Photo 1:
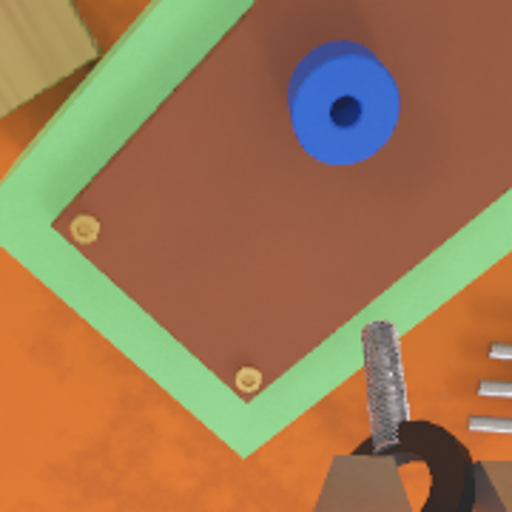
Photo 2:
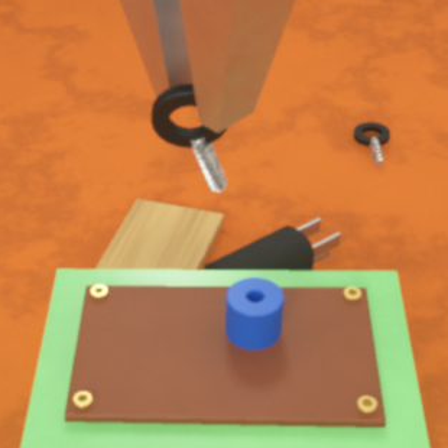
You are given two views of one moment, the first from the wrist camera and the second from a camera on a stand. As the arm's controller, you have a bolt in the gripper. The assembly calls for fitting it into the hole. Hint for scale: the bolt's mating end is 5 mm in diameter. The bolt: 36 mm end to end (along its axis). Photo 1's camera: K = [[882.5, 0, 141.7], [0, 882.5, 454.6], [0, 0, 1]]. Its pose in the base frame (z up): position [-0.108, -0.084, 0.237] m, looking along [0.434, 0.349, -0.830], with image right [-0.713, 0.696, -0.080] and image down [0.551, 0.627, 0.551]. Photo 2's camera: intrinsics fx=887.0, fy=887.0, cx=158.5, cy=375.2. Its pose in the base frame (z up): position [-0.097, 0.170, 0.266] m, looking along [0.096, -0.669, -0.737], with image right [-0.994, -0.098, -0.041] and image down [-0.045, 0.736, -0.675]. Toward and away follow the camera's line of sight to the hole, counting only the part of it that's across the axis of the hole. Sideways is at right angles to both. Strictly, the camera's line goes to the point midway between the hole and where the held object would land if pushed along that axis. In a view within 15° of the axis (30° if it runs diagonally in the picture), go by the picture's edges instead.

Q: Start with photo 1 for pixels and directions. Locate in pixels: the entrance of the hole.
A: [345, 112]
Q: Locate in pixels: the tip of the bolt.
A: [378, 331]
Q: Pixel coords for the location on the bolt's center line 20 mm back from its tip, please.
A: [393, 449]
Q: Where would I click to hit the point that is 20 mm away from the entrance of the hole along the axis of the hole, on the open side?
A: [360, 141]
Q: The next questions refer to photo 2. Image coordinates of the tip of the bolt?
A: [218, 185]
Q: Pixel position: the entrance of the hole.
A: [255, 295]
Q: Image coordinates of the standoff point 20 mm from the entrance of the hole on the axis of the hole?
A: [257, 247]
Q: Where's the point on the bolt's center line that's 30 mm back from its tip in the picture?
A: [186, 108]
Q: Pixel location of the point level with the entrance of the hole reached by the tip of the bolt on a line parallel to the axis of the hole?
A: [217, 323]
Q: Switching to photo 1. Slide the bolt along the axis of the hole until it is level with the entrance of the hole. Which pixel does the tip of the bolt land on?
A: [339, 210]
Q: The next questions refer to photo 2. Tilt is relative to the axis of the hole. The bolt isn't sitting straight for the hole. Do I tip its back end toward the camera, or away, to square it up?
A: Away
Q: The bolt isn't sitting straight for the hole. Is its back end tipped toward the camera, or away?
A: Toward
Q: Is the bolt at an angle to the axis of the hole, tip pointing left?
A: No
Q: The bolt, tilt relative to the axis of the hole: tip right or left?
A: Right
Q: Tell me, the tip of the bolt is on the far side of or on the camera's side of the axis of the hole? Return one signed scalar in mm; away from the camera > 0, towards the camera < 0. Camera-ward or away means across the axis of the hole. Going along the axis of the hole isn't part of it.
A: -13
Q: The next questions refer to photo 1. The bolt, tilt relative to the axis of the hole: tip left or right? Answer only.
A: Right
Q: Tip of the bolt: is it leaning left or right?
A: Right.
